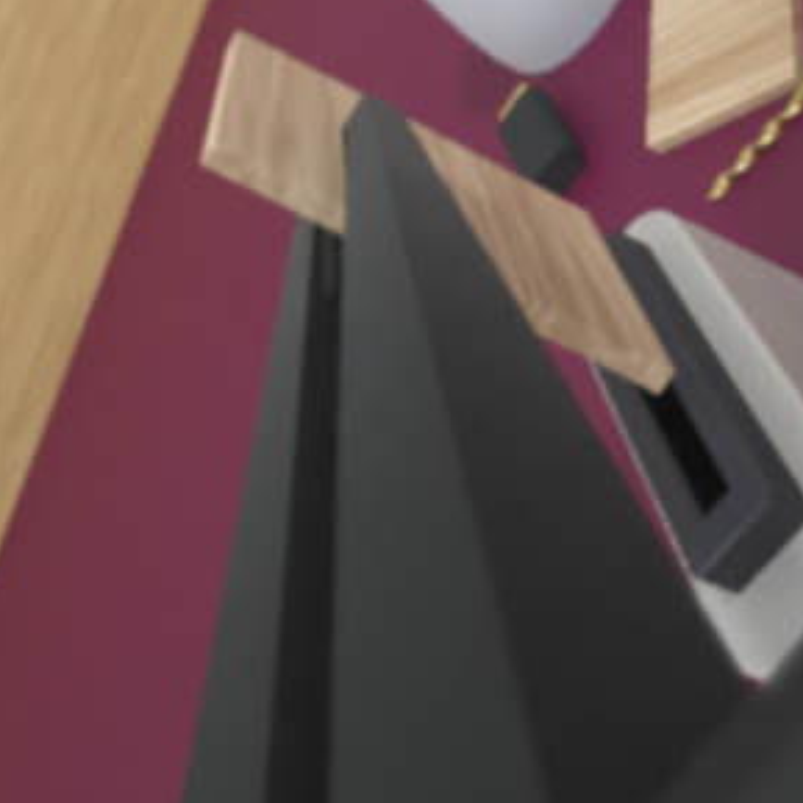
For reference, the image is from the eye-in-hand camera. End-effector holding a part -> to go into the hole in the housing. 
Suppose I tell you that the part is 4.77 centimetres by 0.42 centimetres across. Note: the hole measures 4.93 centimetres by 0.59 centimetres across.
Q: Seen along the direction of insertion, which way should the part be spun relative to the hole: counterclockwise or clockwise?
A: It should be spun clockwise.
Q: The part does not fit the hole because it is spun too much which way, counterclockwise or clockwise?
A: counterclockwise
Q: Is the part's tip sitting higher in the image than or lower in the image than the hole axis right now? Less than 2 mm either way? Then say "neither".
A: Higher
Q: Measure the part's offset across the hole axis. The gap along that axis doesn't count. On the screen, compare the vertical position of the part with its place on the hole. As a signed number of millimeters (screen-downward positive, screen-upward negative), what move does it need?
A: +11 mm
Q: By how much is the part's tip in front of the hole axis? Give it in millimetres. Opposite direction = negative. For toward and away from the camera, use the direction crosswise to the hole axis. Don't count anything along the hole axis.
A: -2
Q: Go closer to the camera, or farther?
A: Closer.
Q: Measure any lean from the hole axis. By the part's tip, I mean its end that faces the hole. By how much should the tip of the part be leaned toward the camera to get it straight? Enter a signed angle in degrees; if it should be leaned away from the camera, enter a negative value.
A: -7°
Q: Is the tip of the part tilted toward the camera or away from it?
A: toward
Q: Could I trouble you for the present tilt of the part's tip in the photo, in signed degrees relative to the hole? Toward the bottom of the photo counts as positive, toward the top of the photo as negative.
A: +2°
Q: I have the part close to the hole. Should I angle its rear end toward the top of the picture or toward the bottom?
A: Bottom
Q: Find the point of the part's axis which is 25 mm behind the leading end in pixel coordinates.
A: x=488, y=224
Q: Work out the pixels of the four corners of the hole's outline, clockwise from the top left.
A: x=605, y=268, x=726, y=488, x=700, y=516, x=587, y=292
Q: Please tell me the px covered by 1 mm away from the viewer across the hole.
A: 4.2
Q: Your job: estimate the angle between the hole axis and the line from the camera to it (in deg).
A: 52
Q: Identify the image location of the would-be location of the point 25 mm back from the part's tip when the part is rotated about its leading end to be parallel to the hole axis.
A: x=493, y=233
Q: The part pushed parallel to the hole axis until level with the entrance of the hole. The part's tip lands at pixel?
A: x=660, y=311
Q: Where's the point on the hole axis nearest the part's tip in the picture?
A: x=603, y=357
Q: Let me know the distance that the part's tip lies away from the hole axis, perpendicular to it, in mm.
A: 11
